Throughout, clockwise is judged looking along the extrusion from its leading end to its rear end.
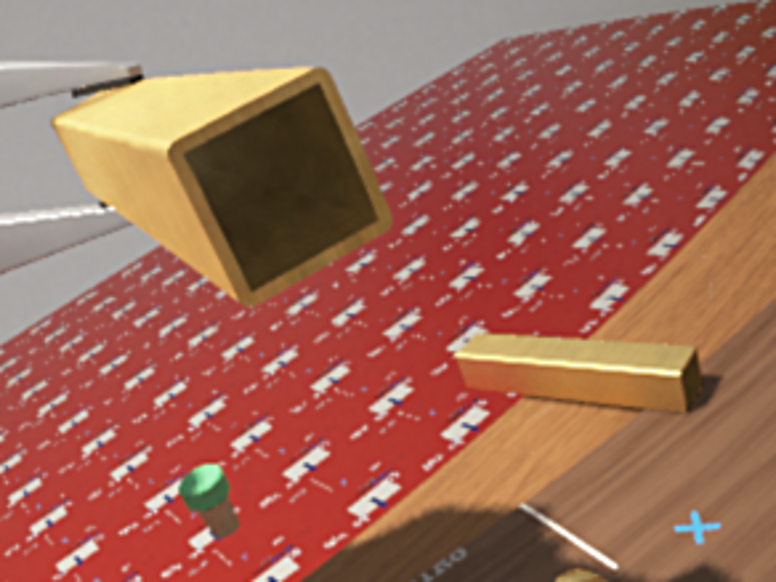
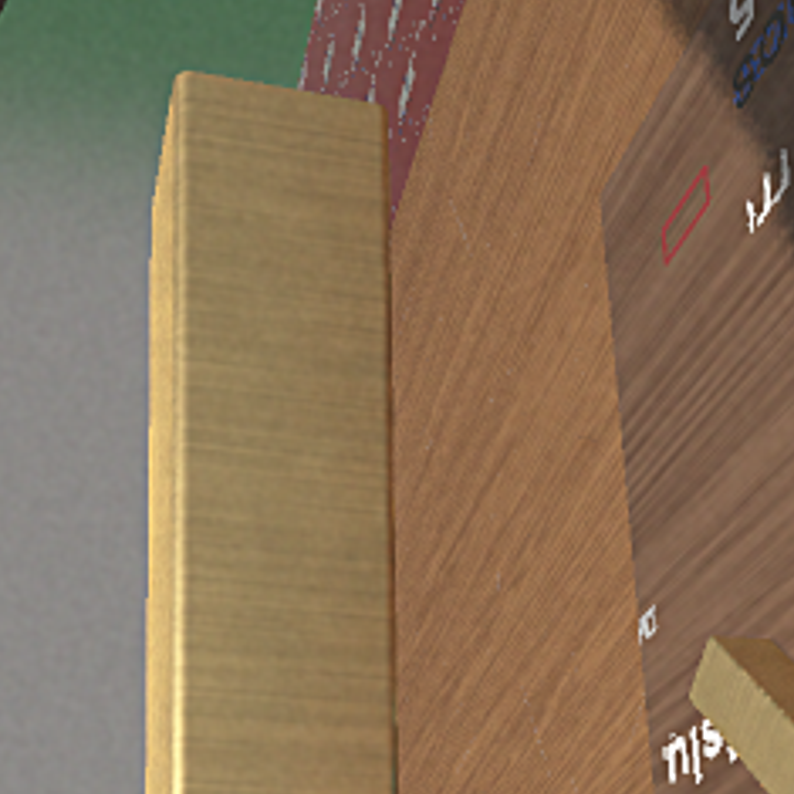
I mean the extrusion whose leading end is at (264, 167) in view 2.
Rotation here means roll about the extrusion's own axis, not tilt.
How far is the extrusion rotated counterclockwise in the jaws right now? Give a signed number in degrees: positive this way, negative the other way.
14

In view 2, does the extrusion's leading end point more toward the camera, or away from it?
Away

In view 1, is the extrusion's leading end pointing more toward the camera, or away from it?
Toward
